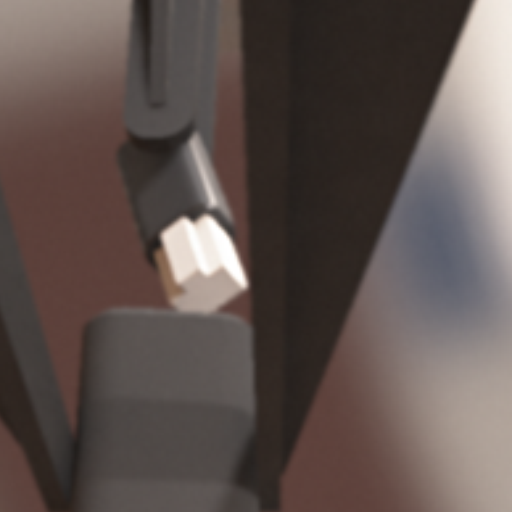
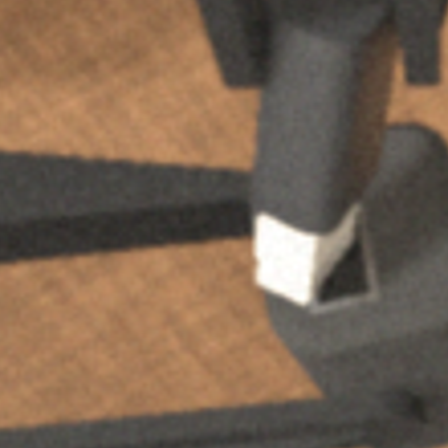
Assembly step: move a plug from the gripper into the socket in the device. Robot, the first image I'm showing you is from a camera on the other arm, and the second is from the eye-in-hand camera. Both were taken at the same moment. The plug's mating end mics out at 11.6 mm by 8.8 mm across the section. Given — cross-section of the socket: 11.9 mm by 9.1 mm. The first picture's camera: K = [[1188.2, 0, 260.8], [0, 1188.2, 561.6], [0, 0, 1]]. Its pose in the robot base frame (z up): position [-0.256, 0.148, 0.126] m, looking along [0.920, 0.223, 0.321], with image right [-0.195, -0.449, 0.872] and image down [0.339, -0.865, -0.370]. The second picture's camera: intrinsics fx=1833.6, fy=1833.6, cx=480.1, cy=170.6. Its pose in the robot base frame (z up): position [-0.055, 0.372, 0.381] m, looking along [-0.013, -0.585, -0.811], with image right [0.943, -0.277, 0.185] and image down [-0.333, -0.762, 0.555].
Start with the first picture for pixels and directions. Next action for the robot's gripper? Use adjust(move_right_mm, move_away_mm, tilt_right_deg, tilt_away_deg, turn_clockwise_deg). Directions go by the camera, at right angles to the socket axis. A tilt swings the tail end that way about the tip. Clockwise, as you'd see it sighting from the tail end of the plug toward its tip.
adjust(-2.8, 2.9, 13, -21, -36)
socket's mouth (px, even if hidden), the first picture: (190, 337)
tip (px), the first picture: (208, 295)
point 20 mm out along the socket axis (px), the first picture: (193, 239)
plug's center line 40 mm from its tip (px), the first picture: (164, 169)
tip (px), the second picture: (305, 262)
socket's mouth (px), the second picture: (337, 256)
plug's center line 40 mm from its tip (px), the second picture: (334, 32)
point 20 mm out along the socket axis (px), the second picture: (297, 193)
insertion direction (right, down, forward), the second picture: [0.16, 0.42, 0.90]
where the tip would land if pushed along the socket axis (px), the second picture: (317, 281)
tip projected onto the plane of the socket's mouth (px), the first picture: (207, 329)
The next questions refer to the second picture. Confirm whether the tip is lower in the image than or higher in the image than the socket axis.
lower
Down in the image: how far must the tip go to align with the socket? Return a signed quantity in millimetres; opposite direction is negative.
-3.2
